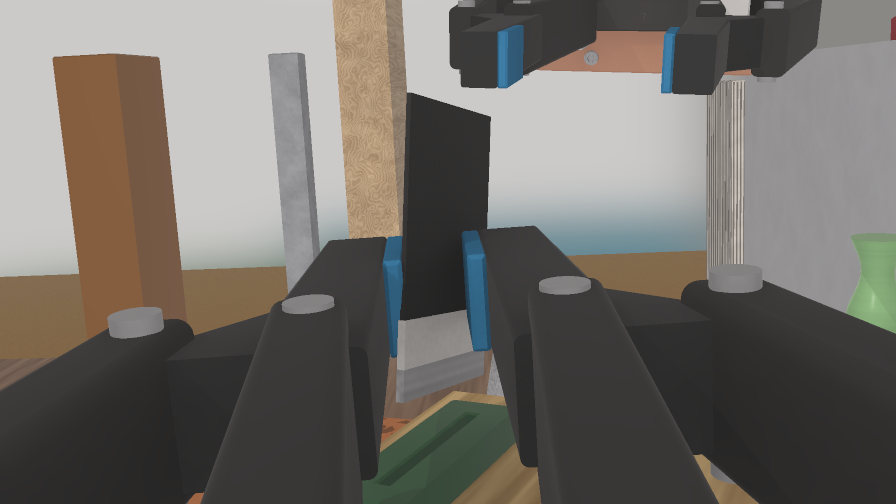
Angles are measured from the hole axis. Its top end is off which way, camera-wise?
Away from the camera.
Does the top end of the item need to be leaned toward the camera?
Yes
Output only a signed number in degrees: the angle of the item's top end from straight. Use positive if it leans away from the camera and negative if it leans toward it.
8
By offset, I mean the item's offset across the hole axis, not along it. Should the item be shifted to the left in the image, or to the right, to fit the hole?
It should be shifted to the left.
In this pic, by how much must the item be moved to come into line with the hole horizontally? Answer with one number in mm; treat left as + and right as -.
+2.1 mm
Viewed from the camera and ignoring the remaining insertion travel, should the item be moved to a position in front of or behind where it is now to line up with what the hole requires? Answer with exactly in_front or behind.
in_front
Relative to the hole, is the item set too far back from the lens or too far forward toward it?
Too far back from the lens, 0.8 mm.
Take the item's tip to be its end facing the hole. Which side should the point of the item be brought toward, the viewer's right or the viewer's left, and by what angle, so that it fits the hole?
The viewer's right, 5°
